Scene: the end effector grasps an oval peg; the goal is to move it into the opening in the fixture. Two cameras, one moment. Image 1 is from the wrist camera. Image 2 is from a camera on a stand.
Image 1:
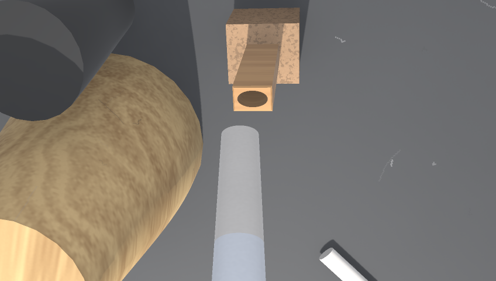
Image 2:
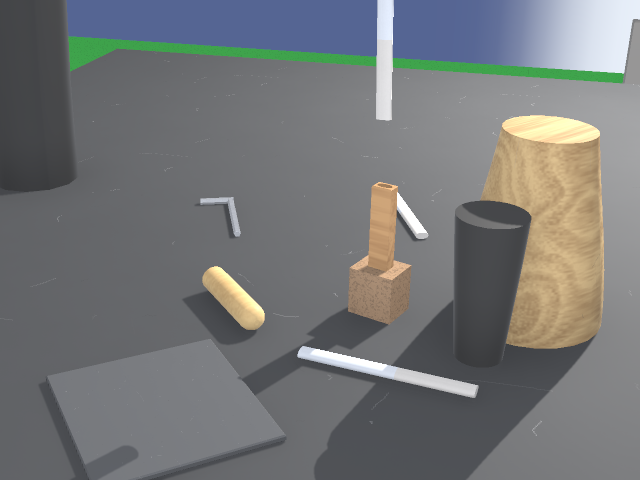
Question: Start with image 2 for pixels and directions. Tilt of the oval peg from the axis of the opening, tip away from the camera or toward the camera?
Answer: Toward
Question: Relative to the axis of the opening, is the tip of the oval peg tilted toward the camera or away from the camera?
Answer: Toward
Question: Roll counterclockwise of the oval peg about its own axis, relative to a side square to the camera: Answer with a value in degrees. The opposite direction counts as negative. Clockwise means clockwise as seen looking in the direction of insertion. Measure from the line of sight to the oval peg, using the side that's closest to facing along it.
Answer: -32.0
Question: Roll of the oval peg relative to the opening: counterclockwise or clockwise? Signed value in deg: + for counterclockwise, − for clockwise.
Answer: -3.1
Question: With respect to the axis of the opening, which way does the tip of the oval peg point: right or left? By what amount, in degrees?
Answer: 2.0° right
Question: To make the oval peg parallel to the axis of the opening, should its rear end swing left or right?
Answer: Right
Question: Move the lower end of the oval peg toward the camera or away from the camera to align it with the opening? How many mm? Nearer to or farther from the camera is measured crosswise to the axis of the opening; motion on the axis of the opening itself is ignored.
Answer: 4 mm away
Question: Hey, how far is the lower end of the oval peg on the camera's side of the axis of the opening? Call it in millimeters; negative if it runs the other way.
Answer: 4
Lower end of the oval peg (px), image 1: (240, 134)
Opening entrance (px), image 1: (252, 98)
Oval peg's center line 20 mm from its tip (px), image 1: (239, 185)
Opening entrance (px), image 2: (384, 185)
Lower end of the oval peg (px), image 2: (383, 119)
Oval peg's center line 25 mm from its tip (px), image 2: (384, 66)
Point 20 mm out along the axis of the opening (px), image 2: (387, 147)
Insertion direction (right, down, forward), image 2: [-0.02, 0.91, 0.40]
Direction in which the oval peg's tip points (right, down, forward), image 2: [0.00, 0.96, 0.28]
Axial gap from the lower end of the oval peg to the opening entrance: 35 mm
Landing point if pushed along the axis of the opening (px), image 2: (380, 188)
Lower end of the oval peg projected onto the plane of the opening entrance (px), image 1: (252, 83)
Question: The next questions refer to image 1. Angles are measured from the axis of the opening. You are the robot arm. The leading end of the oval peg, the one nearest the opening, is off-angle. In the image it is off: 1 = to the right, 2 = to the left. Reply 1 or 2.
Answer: 2
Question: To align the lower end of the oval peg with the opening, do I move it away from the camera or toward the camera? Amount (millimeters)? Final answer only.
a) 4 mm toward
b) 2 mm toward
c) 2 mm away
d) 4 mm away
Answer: d
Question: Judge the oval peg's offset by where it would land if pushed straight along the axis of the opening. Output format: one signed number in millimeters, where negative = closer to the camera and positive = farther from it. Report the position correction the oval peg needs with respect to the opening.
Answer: 4
